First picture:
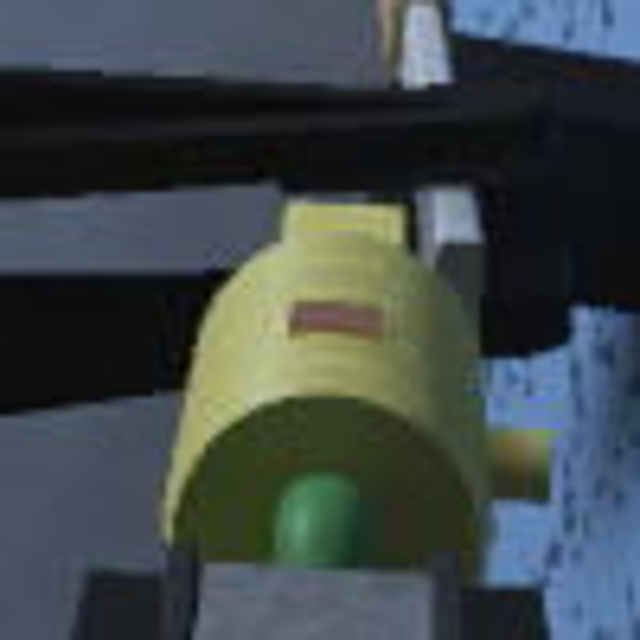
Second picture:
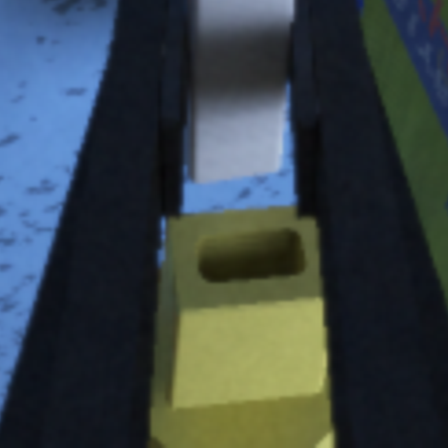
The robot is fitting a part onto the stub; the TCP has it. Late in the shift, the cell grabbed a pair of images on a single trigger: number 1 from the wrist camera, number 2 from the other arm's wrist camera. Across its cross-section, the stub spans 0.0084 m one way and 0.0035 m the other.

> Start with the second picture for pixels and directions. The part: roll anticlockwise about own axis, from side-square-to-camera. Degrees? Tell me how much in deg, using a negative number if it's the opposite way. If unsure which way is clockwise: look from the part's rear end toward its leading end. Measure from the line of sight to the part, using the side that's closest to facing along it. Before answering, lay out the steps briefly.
Across its leading end, its midline runs from (170, 262) to (330, 248)
Square to the camera, that would run from (171, 238) to (332, 271)
So it's rolled about 17° clockwise
Final answer: -17

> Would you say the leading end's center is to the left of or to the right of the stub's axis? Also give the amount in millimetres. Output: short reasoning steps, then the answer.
Leading end at (251, 255), stub at (232, 159)
Gap along the axis ≈ 0.7 mm
Pushed straight on, it lands at (251, 250)
Its miss has a component of 23.5 px to the right
Scale that way ≈ 11.63 px/mm
Offset = 23.5 / 11.63 = 2.0 mm
Final answer: 2.0 mm right

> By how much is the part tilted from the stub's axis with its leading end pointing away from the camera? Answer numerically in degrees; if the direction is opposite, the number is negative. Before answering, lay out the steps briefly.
Leading end at (251, 255)
20 mm back along its center line: (232, 390)
If it were straight, that would be at (243, 380)
The difference has a component of 11.9 px nearer to the camera
At about 11.96 px/mm, that's 11.9 / 11.96 = 1.0 mm
Its rear end leans asin(1.0 / 20) = 3° that way, so its leading end points further from the camera
Final answer: 3

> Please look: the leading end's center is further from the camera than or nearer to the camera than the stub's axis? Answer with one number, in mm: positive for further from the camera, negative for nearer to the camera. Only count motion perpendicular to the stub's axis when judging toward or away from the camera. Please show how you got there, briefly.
The second picture: leading end at (251, 255), stub at (232, 159)
The first picture: leading end at (345, 289), stub at (457, 293)
Let g be the gap along the axis, d the offset away from the second picture's camera, and s the offset to the right in the second picture
s ≈ 2.0 mm
In the second picture it looks 7.0 mm out along the axis: 0.55 g - 0.83 d + 0.01 s = 7.0
In the first picture it looks -8.0 mm across the axis (right is positive): 1.0 d - 0.03 s = -8.0
Solving: g = 0.7 mm, d = -7.9 mm
Final answer: -7.9

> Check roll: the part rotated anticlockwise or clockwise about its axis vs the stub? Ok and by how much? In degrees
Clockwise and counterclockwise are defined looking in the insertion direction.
2° anticlockwise

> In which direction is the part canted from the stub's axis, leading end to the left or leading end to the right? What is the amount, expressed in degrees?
3° right

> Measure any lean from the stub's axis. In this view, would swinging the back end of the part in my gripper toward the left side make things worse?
Yes
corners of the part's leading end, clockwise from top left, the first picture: (286, 200), (408, 205), (401, 376), (283, 370)
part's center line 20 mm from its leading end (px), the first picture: (334, 431)
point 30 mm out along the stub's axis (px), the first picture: (487, 498)
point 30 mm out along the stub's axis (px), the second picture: (224, 341)
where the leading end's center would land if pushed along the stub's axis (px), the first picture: (345, 285)

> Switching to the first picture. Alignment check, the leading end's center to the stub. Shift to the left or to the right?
right

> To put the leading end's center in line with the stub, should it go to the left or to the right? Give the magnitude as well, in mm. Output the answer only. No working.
8.1 mm right

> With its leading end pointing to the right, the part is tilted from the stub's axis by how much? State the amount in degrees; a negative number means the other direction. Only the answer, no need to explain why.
3

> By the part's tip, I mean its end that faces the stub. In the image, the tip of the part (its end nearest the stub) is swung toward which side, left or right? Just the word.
right

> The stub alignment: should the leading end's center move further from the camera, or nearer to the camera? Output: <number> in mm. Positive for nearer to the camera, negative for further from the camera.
-1.3

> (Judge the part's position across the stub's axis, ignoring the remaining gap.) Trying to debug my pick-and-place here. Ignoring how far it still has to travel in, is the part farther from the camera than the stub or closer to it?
Closer
